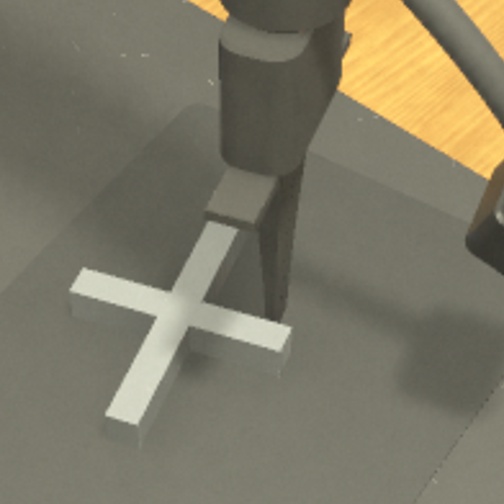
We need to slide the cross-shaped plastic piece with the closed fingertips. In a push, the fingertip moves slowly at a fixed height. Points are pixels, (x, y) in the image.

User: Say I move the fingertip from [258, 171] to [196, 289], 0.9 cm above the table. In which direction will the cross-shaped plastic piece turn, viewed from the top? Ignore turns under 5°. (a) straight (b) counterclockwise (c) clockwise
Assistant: a

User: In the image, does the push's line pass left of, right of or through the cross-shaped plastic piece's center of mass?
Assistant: Through it

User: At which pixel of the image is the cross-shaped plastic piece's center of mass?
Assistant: [180, 321]

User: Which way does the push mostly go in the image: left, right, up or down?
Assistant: down
